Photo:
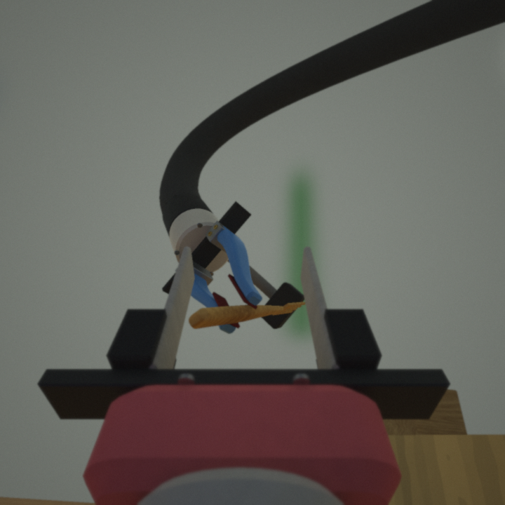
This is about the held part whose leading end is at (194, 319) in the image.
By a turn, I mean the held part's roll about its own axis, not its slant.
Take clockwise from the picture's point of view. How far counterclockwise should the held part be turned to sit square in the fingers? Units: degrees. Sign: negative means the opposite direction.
18

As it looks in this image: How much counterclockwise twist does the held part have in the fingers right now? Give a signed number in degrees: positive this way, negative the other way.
-18

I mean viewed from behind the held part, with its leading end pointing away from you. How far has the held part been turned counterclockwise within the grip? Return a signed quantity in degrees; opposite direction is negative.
18

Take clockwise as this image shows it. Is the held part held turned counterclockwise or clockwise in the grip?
clockwise
